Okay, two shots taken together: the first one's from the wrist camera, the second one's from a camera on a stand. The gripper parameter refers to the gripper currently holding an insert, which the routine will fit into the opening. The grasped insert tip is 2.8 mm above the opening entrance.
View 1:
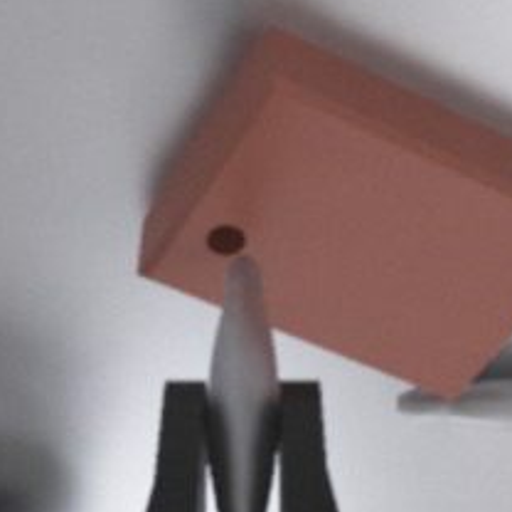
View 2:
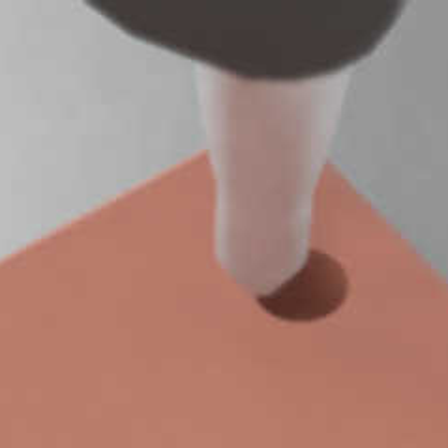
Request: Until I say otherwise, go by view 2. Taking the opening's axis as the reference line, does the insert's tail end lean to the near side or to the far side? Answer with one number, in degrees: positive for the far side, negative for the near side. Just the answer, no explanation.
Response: -1.1
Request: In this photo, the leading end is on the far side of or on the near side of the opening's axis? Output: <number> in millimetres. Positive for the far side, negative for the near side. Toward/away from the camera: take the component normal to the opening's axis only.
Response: -1.9
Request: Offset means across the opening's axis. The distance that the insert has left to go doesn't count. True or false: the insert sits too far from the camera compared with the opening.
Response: False
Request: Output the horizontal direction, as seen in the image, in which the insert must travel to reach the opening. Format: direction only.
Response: right
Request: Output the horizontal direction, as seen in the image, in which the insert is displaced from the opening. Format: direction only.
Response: left
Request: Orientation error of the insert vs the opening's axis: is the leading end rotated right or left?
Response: left
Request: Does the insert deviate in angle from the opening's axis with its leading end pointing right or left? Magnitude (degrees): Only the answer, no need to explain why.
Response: left, 2.5°
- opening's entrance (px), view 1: (225, 240)
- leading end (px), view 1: (245, 261)
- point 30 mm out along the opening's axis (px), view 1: (220, 406)
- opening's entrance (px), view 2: (300, 284)
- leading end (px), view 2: (259, 279)
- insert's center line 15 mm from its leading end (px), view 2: (270, 104)
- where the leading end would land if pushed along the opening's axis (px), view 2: (259, 310)
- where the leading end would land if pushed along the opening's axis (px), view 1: (245, 247)
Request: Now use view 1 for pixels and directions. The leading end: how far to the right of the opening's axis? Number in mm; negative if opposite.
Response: 2.8
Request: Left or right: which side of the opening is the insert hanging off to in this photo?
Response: right
